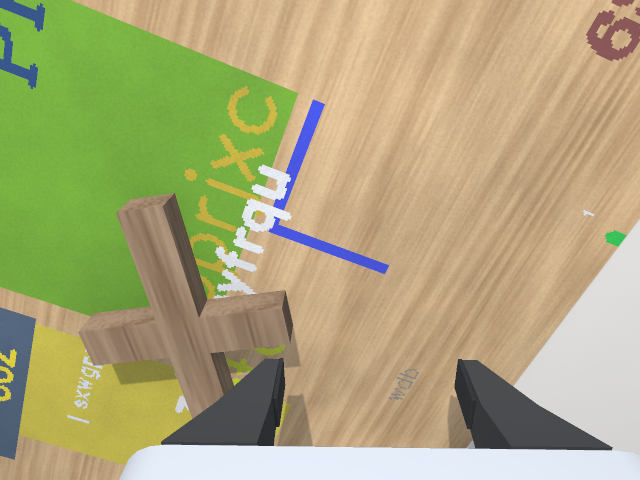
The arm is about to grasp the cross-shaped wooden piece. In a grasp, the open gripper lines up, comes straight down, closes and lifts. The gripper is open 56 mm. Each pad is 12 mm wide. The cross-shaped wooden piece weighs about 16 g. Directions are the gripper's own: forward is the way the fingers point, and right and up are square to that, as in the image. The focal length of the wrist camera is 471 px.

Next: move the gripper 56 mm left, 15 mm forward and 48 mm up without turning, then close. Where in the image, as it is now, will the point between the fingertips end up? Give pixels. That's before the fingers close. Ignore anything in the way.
(192, 220)

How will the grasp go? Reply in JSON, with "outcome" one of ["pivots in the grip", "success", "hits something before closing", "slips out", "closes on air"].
{"outcome": "success"}

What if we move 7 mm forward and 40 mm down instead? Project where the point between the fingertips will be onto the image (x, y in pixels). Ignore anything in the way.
(365, 440)

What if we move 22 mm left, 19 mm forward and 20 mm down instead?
(307, 379)

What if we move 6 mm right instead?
(386, 372)

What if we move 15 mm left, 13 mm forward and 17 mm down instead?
(325, 383)

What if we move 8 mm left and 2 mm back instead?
(343, 376)
